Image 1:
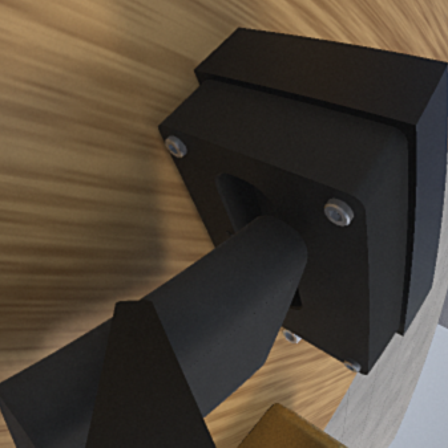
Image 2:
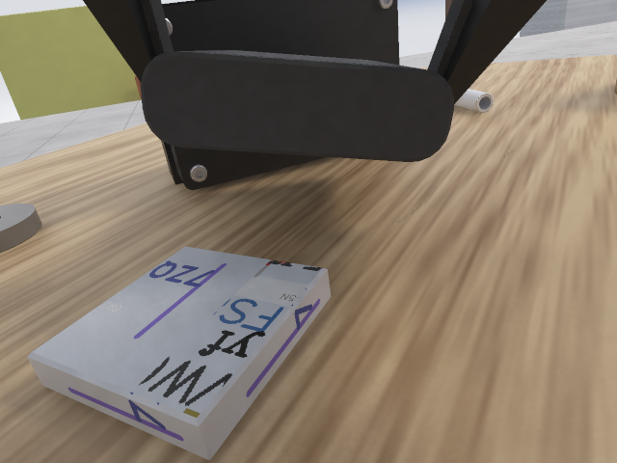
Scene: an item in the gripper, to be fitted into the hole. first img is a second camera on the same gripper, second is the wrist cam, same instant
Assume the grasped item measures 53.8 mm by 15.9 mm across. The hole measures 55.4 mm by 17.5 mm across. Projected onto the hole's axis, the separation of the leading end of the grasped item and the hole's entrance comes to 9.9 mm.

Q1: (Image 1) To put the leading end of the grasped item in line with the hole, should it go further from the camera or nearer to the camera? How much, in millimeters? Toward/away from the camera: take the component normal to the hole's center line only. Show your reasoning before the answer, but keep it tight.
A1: Image 1: leading end at (261, 300), hole at (263, 251)
Image 2: leading end at (300, 82), hole at (278, 101)
Let g be the gap along the axis, d the offset away from image 1's camera, and s the offset to the right in image 1
s ≈ 7.8 mm
In image 1 it looks 9.7 mm out along the axis: 0.93 g + 0.36 d - 0.01 s = 9.7
In image 2 it looks 5.1 mm out along the axis: 0.34 g + 0.94 d + 0.05 s = 5.1
Solving: g = 10.0 mm, d = 1.4 mm
So: 1.4 mm nearer
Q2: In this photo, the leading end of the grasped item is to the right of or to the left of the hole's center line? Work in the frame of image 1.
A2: Right
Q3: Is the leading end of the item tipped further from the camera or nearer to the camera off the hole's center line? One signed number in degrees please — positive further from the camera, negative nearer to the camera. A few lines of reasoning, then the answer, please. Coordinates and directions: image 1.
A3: If it were straight, the item would be seen about 74° from end-on
It's seen about 53° from end-on
Its back end leans 74 - 53 = 21° nearer to the camera, so its leading end points further from the camera
So: 21
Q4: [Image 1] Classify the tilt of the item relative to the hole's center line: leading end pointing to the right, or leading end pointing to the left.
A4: Right
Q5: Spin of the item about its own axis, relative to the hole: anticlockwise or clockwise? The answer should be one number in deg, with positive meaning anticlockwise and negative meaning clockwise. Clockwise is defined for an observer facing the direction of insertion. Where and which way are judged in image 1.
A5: -12
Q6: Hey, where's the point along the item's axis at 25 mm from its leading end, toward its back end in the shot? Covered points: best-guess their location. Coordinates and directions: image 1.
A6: (192, 357)
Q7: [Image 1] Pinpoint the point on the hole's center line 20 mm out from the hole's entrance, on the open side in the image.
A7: (213, 309)
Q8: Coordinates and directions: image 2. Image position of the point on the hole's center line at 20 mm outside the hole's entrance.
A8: (300, 108)
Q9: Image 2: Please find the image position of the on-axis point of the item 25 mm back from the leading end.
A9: (300, 89)
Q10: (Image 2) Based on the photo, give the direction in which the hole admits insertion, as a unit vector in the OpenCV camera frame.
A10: [-0.38, -0.36, 0.85]
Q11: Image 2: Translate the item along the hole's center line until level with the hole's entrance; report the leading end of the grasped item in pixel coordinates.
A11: (289, 80)
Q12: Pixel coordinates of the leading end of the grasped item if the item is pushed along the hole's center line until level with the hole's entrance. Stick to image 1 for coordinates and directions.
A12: (285, 271)
